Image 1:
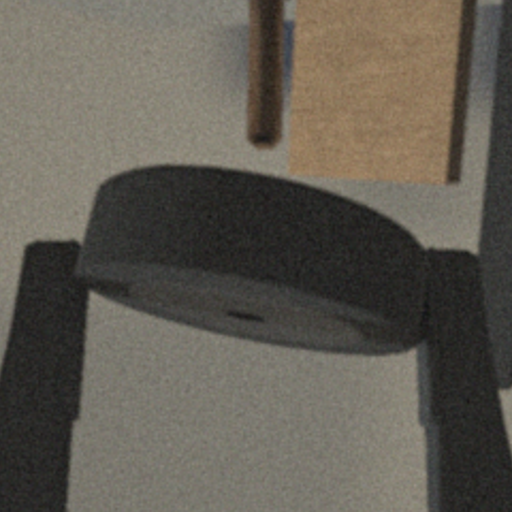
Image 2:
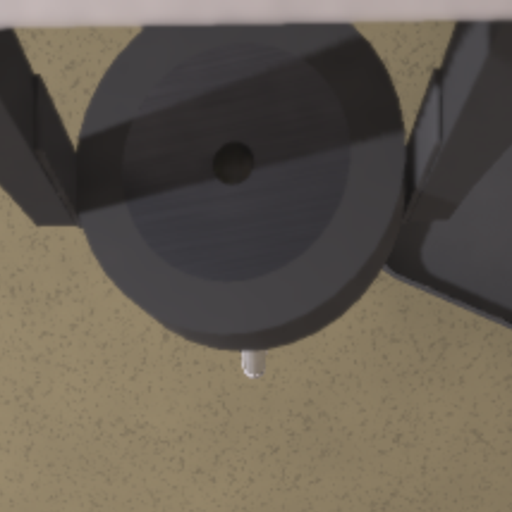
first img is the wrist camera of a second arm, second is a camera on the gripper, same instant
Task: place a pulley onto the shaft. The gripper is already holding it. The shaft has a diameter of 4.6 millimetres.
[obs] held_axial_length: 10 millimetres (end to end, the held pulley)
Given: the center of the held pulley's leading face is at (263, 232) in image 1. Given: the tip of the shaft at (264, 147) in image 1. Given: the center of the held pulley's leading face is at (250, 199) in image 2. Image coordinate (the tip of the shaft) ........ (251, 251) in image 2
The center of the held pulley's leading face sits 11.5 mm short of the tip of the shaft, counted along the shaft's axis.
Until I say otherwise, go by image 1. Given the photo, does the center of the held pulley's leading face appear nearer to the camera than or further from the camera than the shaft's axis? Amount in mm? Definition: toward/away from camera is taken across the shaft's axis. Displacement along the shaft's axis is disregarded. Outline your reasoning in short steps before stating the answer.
Image 1: leading end at (263, 232), shaft at (264, 147)
Image 2: leading end at (250, 199), shaft at (251, 251)
Let g be the gap along the axis, d the offset away from image 1's camera, and s the offset to the right in image 1
s ≈ 0.0 mm
In image 1 it looks 9.9 mm out along the axis: 0.95 g + 0.31 d = 9.9
In image 2 it looks 6.2 mm out along the axis: 0.23 g - 0.97 d = 6.2
Solving: g = 11.6 mm, d = -3.6 mm
So: nearer, 3.6 mm
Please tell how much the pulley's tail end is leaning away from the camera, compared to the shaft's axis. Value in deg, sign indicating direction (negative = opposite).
-6
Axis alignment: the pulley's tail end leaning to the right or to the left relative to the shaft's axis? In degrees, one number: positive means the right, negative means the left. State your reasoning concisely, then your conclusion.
Leading end at (263, 232)
10 mm back along its center line: (246, 314)
If it were straight, that would be at (262, 317)
The difference has a component of 16.1 px to the left
At about 8.65 px/mm, that's 16.1 / 8.65 = 1.9 mm
Its tail end leans asin(1.9 / 10) = 11° that way, so its leading end points to the right
So: -11
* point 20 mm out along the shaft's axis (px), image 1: (262, 306)
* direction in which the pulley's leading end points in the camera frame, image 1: [0.19, -0.96, 0.21]
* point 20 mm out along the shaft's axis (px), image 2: (250, 209)
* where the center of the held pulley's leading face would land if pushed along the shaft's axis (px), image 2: (251, 224)
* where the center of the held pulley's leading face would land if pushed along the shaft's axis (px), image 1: (264, 137)
